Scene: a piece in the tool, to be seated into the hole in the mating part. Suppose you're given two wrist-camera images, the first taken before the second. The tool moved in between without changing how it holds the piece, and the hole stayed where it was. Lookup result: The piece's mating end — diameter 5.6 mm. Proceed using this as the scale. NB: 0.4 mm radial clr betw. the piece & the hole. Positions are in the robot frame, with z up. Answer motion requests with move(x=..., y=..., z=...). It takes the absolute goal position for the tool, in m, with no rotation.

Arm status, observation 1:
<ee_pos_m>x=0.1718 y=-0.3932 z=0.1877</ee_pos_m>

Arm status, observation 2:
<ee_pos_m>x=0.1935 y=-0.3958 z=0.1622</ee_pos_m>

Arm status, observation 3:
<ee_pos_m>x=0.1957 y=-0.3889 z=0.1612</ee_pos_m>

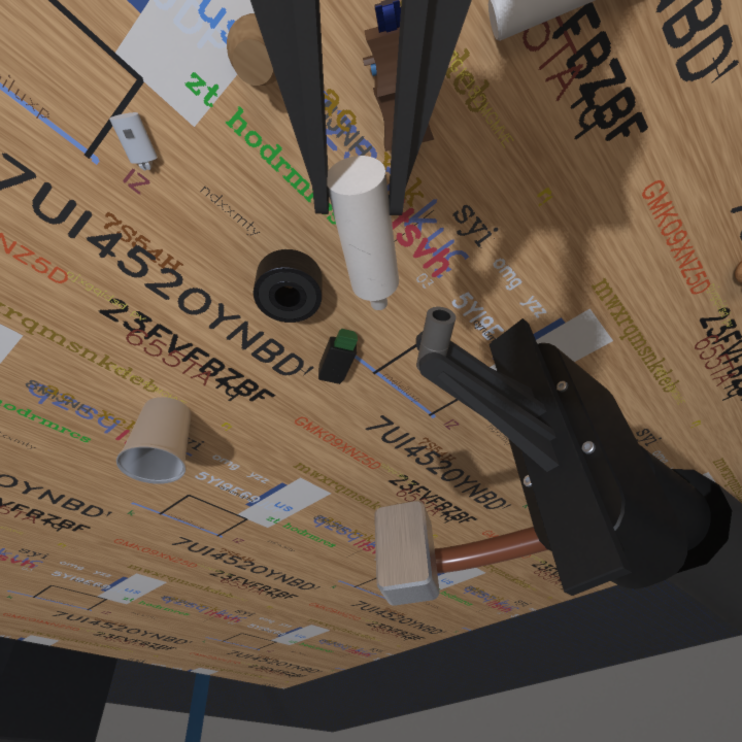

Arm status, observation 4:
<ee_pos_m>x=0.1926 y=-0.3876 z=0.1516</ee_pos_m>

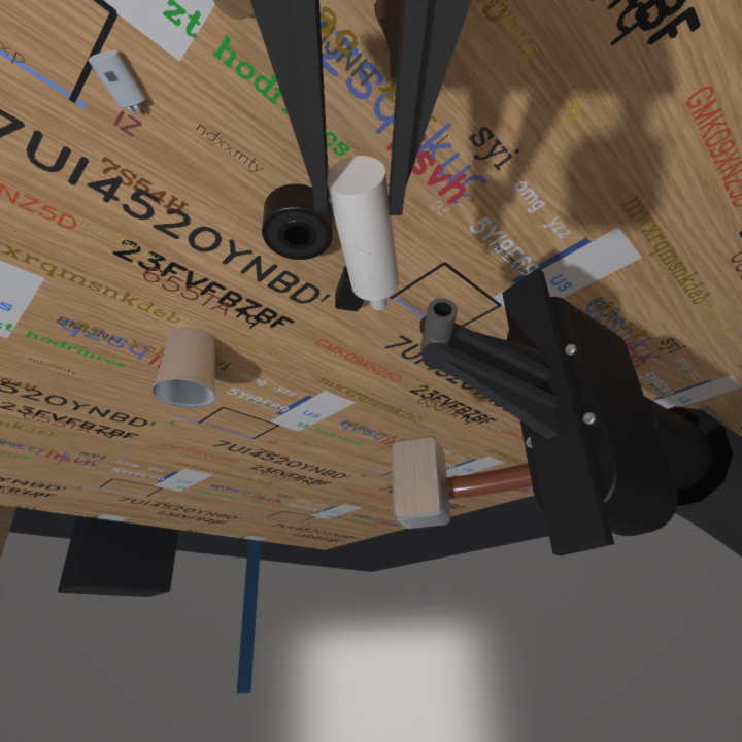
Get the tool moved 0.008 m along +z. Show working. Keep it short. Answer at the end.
Now at x=0.1926 y=-0.3876 z=0.1516
Move by x=0.0000 y=0.0000 z=0.0080
x: 0.1926 + 0.0000 = 0.1926
y: -0.3876 + 0.0000 = -0.3876
z: 0.1516 + 0.0080 = 0.1596
Answer: move(x=0.1926, y=-0.3876, z=0.1596)
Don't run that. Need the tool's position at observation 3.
x=0.1957 y=-0.3889 z=0.1612
